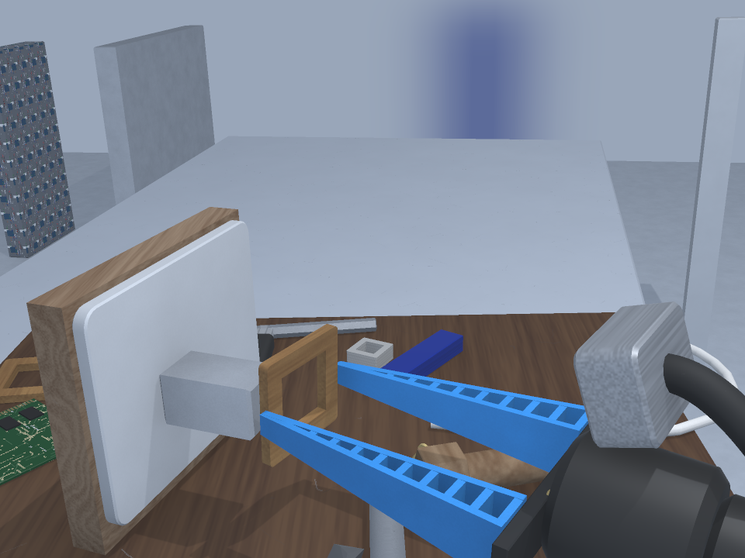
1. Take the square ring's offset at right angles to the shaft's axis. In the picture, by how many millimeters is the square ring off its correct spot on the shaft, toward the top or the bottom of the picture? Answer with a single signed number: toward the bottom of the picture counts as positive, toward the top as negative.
-7 mm

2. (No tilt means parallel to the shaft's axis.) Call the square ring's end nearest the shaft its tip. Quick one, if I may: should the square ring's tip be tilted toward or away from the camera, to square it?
Toward

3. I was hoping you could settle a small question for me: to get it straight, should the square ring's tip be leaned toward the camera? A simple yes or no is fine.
Yes

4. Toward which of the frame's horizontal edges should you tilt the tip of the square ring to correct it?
Toward the bottom edge

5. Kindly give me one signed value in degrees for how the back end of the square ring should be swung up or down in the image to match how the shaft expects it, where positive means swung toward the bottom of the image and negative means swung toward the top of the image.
-8.9°

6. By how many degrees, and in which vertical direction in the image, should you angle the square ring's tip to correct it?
8.9° down

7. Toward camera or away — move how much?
10 mm toward the camera.

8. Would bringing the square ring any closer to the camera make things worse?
No

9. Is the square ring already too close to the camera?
No
